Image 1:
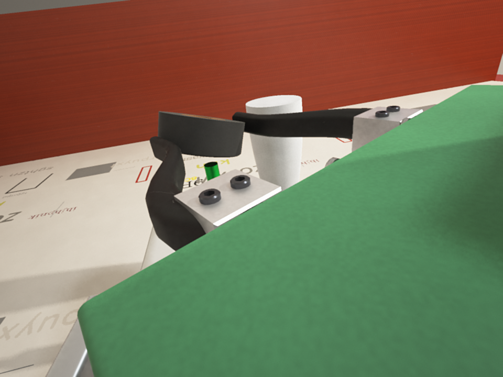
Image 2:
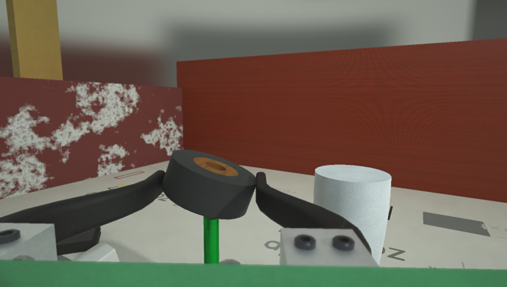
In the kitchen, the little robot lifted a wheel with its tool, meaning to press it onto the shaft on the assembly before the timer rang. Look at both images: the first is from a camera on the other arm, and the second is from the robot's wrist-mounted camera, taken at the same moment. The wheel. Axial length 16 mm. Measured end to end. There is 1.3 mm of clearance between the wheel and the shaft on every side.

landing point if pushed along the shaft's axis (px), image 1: (204, 165)
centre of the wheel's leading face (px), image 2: (204, 197)

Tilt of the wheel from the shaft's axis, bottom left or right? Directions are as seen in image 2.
left
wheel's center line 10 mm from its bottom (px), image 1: (202, 129)
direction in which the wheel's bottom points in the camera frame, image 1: [-0.13, 0.96, 0.26]
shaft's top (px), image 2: (211, 216)
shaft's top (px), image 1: (210, 164)
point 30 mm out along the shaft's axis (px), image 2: (210, 153)

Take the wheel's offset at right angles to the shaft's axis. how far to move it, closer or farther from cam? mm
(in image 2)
closer, 2 mm

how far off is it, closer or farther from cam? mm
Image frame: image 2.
farther, 2 mm
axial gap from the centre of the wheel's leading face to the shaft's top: 9 mm
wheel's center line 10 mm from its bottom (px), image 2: (211, 178)
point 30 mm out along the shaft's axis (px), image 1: (198, 105)

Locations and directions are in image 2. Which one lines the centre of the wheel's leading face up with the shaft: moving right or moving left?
right

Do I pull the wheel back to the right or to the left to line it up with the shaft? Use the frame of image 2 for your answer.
right
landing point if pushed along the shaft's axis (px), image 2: (205, 215)
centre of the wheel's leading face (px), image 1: (200, 149)

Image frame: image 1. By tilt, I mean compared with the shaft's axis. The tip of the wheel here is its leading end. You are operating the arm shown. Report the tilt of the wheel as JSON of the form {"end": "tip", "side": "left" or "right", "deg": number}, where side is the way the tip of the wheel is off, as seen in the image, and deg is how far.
{"end": "tip", "side": "left", "deg": 17}

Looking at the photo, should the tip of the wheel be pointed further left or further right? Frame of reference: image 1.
It should be pointed further right.
